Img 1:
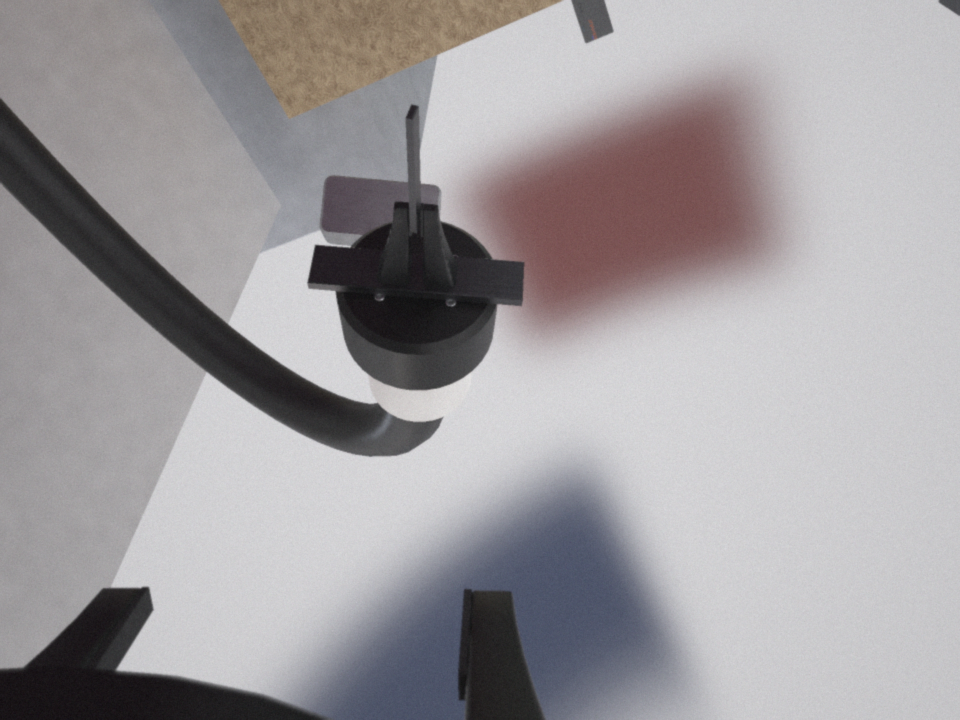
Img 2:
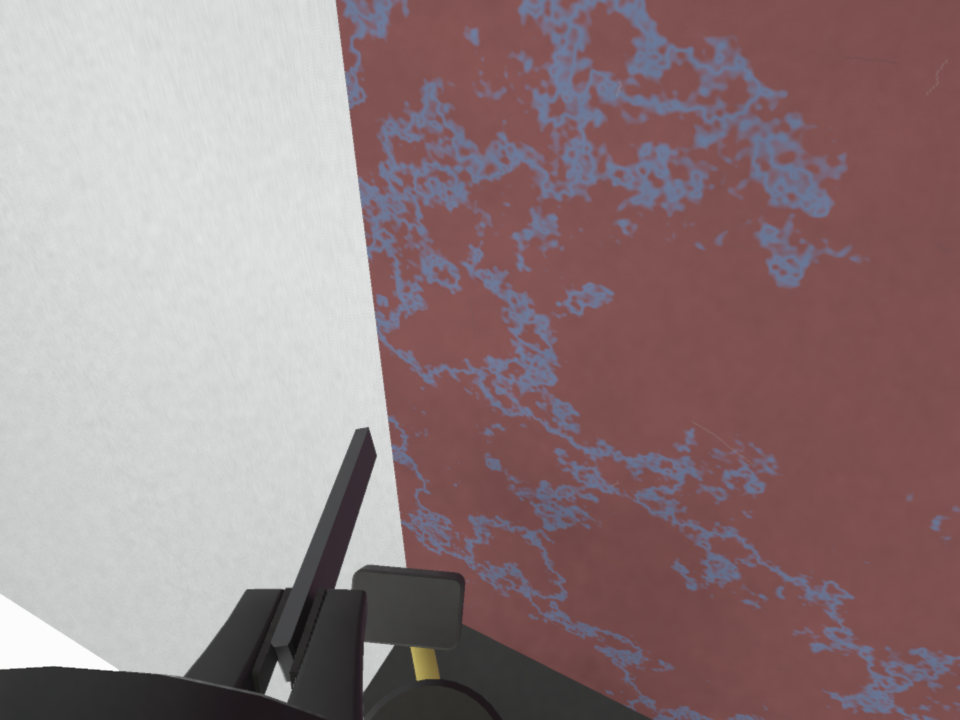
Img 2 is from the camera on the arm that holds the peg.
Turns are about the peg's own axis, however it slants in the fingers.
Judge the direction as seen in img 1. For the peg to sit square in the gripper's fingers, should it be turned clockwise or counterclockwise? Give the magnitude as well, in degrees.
counterclockwise, 11°
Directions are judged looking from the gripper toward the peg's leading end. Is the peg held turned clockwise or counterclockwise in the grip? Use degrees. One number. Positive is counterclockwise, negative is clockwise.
11
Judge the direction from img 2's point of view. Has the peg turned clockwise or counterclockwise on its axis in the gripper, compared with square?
counterclockwise
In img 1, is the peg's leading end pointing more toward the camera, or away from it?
toward
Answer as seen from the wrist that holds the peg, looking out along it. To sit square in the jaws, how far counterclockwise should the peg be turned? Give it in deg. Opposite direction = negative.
-11
